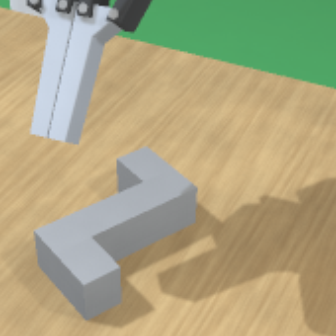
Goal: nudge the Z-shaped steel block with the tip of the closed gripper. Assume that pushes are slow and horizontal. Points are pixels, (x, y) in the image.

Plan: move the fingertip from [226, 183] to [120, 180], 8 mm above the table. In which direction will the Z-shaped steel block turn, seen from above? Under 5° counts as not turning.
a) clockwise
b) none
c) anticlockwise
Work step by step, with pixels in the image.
In the image, it goes mostly left.
The center of mass is at [118, 226]. Projected to the push's height, it's at [119, 233].
The push's line passes above the center of mass.
Pushing left, above the center of mass, turns it counterclockwise.
Answer: c
